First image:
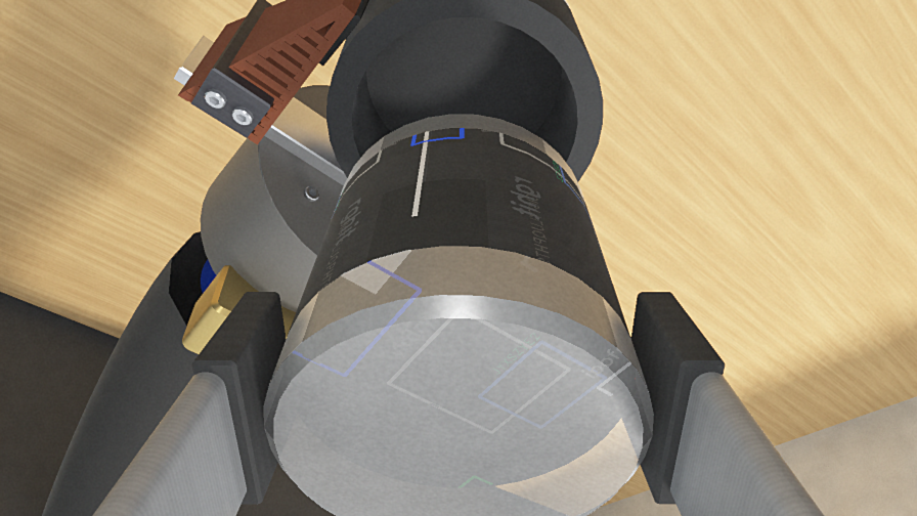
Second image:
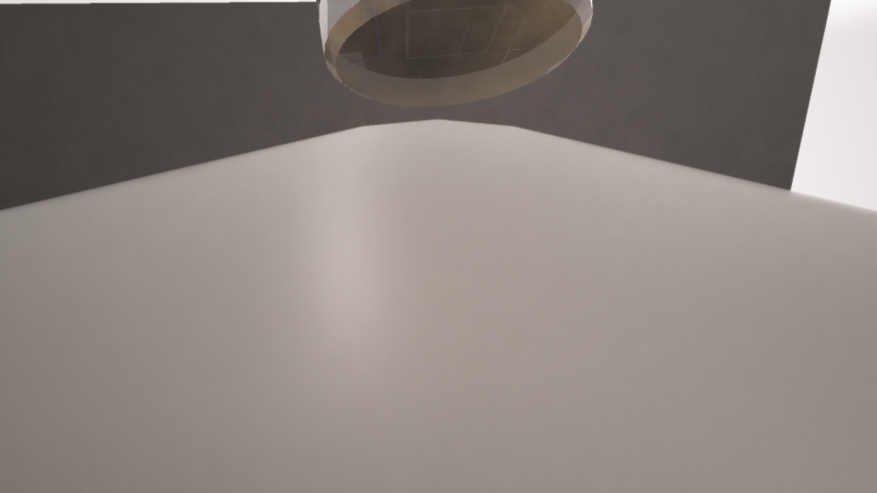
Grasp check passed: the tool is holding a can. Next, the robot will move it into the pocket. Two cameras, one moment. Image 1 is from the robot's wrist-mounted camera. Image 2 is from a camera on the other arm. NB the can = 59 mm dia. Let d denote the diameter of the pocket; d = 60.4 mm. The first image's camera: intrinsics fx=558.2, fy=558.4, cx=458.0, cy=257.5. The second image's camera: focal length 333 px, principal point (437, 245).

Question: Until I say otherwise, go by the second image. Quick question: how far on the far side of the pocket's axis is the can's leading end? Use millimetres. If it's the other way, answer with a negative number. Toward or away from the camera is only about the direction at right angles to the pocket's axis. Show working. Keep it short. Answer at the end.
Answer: The second image: leading end at (455, 66), pocket at (436, 191)
The first image: leading end at (461, 227), pocket at (464, 132)
Let g be the gap along the axis, d the offset away from the second image's camera, and s the offset to the right in the second image
s ≈ 5.6 mm
In the second image it looks 29.1 mm out along the axis: 1.0 g + 0.01 d = 29.1
In the first image it looks -1.1 mm across the axis (right is positive): 0.7 d + 0.71 s = -1.1
Solving: g = 29.2 mm, d = -7.3 mm
Answer: -7.3
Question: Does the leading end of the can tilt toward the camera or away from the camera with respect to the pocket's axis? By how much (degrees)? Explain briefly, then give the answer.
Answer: Leading end at (455, 66)
10 mm back along its center line: (451, 22)
If it were straight, that would be at (455, 20)
The difference has a component of 1.7 px away from the camera
At about 2.12 px/mm, that's 1.7 / 2.12 = 0.8 mm
Its back end leans asin(0.8 / 10) = 5° that way, so its leading end points toward the camera
Answer: 5° toward
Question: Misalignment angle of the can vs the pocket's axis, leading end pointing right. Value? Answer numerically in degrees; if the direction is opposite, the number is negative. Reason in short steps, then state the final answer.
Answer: Leading end at (455, 66)
10 mm back along its center line: (451, 22)
If it were straight, that would be at (455, 20)
The difference has a component of 4.0 px left
At about 4.31 px/mm, that's 4.0 / 4.31 = 0.9 mm
Its back end leans asin(0.9 / 10) = 5° that way, so its leading end points right
Answer: +5
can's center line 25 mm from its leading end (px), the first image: (460, 293)
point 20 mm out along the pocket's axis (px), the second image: (434, 115)
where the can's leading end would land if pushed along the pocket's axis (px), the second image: (457, 191)
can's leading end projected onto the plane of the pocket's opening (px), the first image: (461, 160)
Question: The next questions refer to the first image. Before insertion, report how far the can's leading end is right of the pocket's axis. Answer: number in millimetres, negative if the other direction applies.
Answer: -1.0
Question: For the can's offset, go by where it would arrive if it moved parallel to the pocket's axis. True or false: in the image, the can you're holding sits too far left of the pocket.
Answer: True
